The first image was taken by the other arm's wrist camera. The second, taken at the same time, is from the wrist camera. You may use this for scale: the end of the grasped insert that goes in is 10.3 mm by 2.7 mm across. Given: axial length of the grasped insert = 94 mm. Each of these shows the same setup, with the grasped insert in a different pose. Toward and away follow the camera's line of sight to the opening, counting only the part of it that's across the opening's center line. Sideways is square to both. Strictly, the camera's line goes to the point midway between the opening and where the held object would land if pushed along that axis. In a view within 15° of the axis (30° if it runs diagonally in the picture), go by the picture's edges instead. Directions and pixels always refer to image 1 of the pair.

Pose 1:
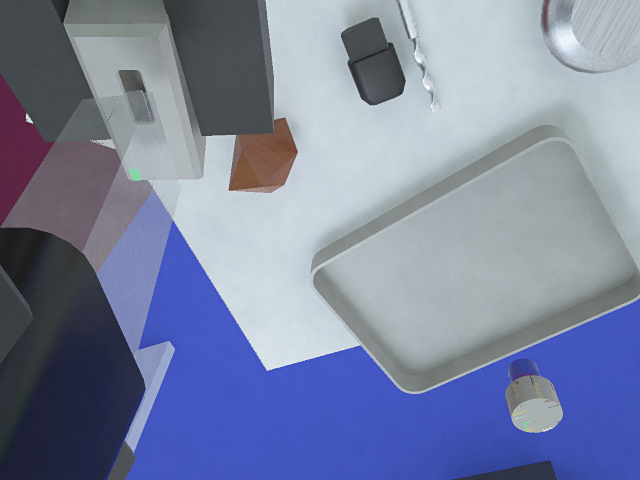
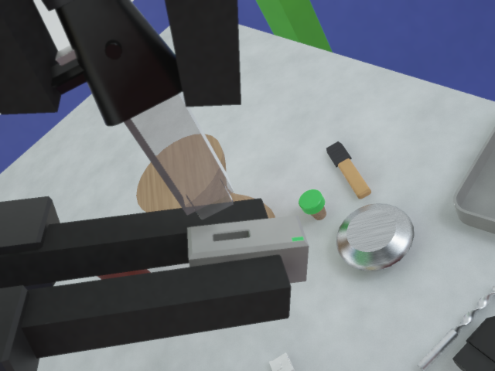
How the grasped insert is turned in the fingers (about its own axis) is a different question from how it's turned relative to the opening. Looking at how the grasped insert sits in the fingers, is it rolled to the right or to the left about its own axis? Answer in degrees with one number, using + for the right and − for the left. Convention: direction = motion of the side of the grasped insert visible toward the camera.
-13

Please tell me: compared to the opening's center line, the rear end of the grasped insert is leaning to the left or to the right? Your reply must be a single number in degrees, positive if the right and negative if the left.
-7

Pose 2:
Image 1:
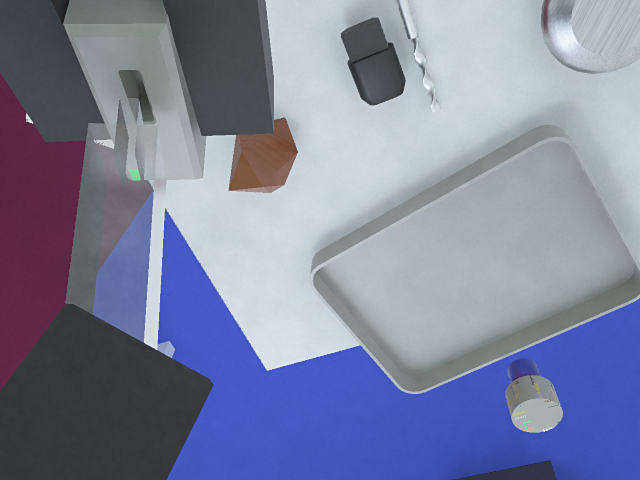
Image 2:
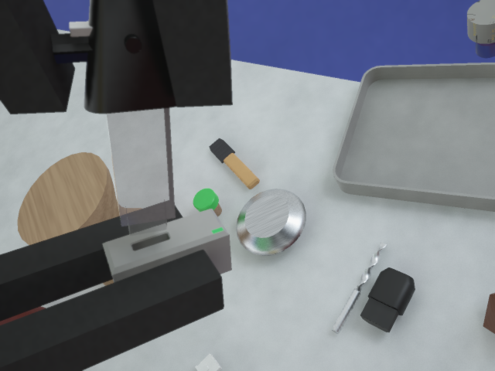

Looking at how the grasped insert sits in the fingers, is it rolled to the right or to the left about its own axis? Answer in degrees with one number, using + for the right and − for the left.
-17

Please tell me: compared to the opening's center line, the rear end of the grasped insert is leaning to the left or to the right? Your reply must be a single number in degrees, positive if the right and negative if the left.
3

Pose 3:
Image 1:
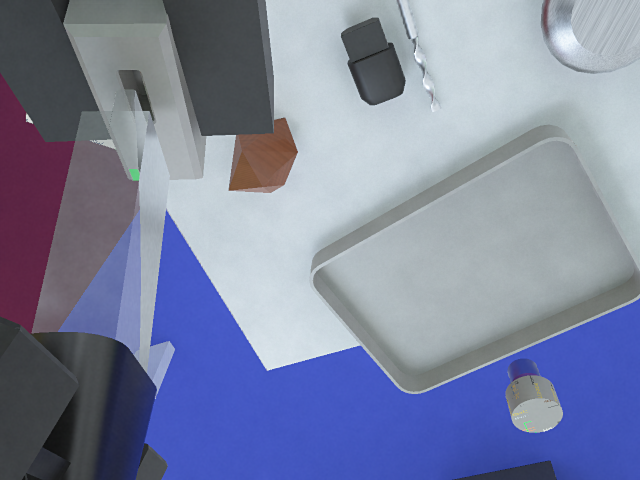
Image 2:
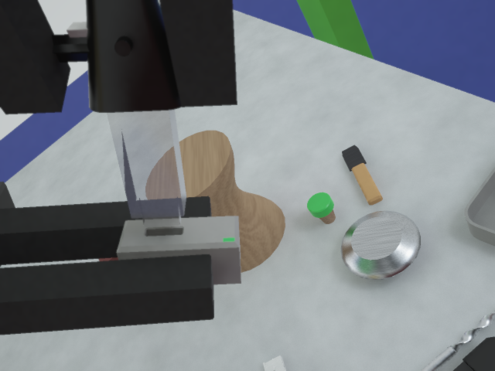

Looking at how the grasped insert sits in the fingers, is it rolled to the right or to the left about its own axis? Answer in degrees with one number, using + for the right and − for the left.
0

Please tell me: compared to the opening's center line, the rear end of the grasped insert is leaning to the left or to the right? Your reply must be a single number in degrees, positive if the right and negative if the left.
0

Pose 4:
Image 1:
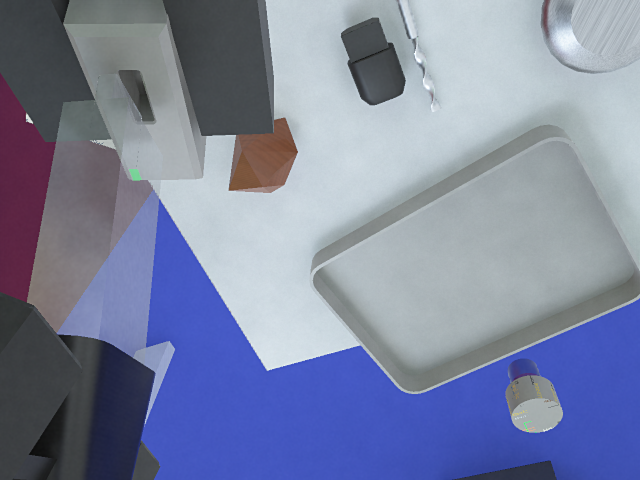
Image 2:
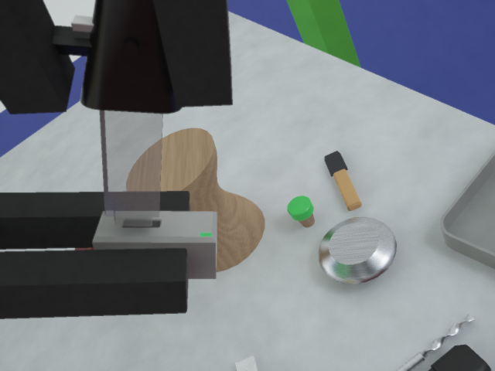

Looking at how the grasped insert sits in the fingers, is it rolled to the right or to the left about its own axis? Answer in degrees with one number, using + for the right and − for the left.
-6

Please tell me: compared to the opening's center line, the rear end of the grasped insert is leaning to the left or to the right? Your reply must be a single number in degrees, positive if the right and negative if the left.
2
